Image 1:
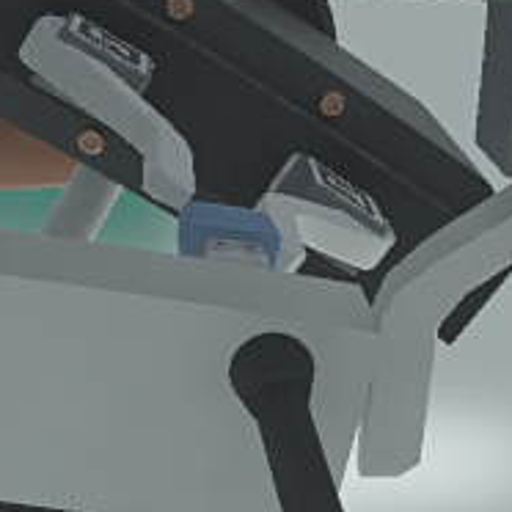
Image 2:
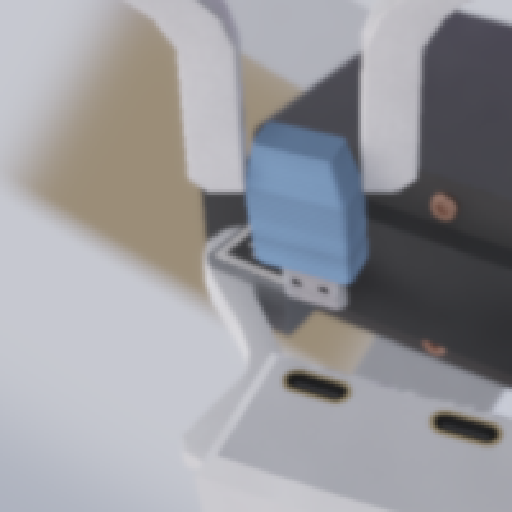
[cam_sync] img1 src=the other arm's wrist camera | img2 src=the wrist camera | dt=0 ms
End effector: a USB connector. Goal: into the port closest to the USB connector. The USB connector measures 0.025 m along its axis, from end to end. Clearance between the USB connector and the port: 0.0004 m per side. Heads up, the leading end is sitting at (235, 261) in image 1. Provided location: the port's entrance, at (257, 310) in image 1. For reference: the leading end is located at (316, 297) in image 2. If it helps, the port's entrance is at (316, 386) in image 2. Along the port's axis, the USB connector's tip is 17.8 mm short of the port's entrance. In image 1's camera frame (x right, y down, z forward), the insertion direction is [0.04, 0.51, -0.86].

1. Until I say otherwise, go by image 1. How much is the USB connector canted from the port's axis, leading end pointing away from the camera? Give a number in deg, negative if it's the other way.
-4

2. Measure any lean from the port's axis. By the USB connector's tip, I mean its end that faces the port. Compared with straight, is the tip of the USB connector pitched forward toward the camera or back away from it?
The tip is pitched forward toward the camera.

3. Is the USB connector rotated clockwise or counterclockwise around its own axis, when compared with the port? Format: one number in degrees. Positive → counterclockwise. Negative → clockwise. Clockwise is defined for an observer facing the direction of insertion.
-1

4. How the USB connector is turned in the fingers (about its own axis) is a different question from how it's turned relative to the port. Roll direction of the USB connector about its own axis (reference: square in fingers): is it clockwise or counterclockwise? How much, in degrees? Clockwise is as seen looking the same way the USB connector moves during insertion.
24 deg clockwise

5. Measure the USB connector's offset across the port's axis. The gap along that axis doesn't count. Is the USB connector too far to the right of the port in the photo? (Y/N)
N

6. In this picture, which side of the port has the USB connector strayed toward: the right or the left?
It has strayed toward the left.

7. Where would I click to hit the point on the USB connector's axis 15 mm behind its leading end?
(226, 234)

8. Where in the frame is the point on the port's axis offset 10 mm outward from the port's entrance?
(250, 279)

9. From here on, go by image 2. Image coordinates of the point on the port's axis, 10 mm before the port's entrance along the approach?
(313, 335)

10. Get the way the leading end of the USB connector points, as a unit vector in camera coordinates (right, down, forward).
[0.05, 0.74, 0.67]

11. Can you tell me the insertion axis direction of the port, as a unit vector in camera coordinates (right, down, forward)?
[0.02, 0.79, 0.61]

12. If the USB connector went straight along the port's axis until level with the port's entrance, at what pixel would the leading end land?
(322, 391)

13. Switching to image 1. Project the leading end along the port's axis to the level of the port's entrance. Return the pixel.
(246, 314)

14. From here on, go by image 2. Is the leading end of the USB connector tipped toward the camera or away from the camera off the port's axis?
Away

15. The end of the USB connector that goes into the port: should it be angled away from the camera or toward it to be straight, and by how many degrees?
Toward the camera, 4°
